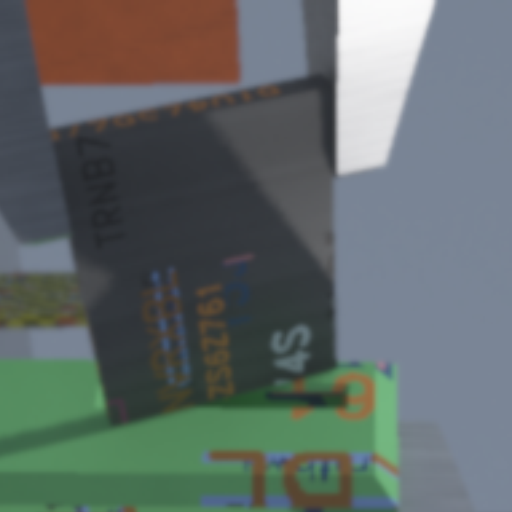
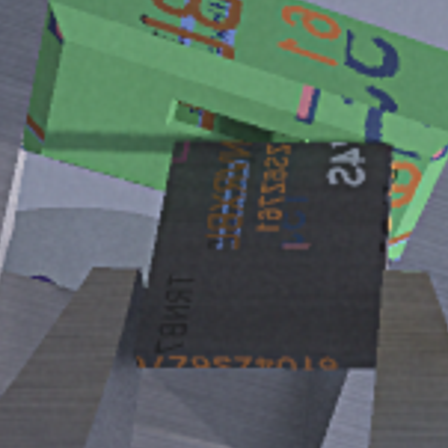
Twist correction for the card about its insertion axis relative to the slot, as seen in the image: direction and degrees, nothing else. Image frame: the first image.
clockwise 21.4°
